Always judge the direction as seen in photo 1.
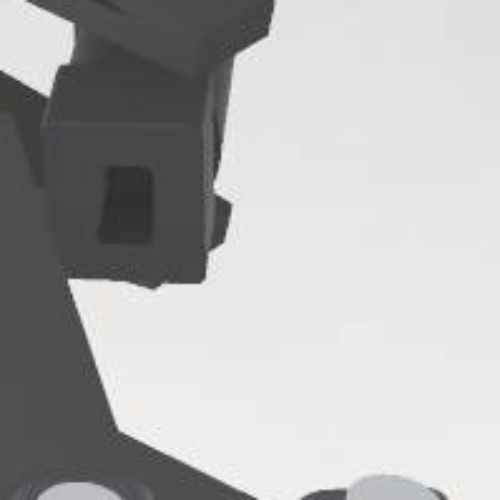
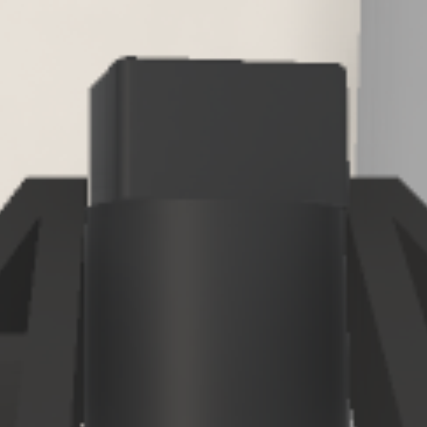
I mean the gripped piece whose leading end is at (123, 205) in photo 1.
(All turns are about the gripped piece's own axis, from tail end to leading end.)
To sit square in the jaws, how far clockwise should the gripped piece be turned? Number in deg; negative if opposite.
10.2

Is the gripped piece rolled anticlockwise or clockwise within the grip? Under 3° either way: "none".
Anticlockwise

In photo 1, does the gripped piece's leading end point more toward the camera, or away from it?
Toward
